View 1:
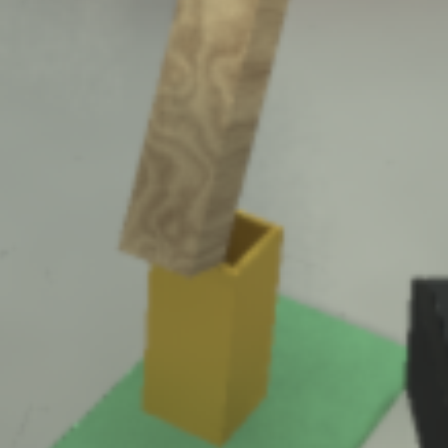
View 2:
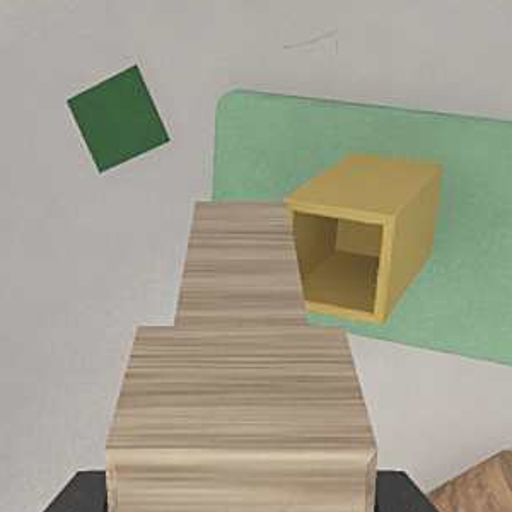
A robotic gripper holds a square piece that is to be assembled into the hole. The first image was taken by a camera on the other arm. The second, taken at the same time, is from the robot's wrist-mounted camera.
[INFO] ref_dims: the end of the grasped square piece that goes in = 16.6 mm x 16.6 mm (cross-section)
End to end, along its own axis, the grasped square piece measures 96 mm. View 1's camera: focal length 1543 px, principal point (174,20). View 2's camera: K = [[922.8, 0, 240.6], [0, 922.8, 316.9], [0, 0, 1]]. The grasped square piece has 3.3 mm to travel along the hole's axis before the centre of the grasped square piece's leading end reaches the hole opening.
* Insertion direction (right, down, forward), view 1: [-0.05, 0.88, 0.47]
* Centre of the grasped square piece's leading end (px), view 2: (241,245)
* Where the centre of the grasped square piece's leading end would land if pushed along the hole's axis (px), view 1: (170,269)
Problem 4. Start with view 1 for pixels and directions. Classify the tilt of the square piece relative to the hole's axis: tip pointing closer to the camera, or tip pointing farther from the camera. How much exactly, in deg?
19° closer
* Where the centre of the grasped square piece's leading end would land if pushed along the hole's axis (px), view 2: (247,240)
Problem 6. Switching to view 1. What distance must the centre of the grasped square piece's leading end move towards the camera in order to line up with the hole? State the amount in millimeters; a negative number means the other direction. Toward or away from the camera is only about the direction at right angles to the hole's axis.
-14
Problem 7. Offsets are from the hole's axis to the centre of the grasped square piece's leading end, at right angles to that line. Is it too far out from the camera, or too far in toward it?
Too far in toward the camera, 14 mm.
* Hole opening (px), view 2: (332,263)
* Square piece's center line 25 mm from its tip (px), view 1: (199,140)
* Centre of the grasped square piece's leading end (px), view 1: (171,256)
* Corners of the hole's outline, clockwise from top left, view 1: (163,237), (204,200), (271,227), (232,266)
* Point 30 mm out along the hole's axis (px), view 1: (227,112)
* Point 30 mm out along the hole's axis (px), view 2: (278,318)
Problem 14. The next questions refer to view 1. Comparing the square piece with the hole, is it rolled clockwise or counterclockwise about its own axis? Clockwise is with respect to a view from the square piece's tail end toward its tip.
Counterclockwise
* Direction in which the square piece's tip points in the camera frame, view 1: [-0.23, 0.96, 0.15]
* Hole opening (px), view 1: (218,232)
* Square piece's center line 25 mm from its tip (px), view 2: (241,291)
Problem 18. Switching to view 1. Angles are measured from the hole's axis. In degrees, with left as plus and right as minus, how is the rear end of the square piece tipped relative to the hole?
-10°
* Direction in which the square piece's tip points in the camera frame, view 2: [0.00, -0.37, 0.93]
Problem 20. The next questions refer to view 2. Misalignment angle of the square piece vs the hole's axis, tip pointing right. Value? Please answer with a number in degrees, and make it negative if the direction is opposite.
-22
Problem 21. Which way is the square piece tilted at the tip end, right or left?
Left
